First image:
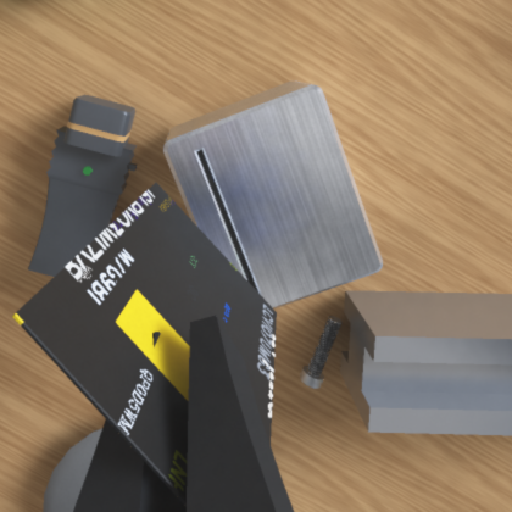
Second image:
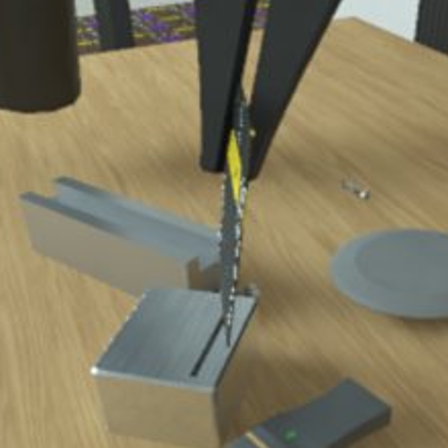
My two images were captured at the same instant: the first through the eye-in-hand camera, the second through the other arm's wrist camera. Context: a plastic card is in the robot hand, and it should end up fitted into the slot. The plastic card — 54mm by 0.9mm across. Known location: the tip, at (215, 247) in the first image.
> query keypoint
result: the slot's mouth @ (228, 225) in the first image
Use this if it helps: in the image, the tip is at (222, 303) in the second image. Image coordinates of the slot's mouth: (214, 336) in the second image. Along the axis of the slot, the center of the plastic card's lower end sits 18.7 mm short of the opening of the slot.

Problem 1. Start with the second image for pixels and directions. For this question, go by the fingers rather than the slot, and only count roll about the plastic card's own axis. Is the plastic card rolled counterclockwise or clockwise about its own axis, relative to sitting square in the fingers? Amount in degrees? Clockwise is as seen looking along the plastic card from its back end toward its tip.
22° counterclockwise
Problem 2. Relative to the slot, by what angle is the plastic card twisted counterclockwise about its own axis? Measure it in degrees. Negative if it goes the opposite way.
22
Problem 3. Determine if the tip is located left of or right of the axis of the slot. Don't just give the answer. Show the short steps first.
Tip at (222, 303), slot at (214, 336)
Gap along the axis ≈ 18.7 mm
Pushed straight in, it lands at (225, 339)
Its miss has a component of 10.8 px right
Scale that way ≈ 2.27 px/mm
Offset = 10.8 / 2.27 = 4.8 mm
Final answer: Right
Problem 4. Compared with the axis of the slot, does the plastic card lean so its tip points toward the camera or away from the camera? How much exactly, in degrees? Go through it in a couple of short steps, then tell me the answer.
Tip at (222, 303)
50 mm back along its center line: (233, 195)
If it were straight, that would be at (214, 188)
The difference has a component of 6.8 px toward the camera
At about 1.2 px/mm, that's 6.8 / 1.2 = 5.7 mm
Its back end leans asin(5.7 / 50) = 7° that way, so its tip points away from the camera
Final answer: 7° away
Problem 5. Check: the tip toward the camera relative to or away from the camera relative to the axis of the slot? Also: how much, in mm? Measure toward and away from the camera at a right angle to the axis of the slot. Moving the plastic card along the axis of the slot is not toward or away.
2.7 mm toward
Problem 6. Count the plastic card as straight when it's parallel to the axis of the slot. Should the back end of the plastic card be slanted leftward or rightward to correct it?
It should be slanted leftward.
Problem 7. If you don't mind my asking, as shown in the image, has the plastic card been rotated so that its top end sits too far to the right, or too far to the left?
Its top end sits 8° too far to the right.
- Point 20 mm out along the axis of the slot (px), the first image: (233, 245)
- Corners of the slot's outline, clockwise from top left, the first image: (196, 152), (202, 150), (259, 295), (254, 297)
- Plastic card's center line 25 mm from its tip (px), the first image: (202, 281)
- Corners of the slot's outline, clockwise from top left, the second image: (229, 302), (234, 302), (195, 375), (191, 375)
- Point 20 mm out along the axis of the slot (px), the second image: (210, 298)
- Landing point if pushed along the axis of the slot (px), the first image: (213, 228)
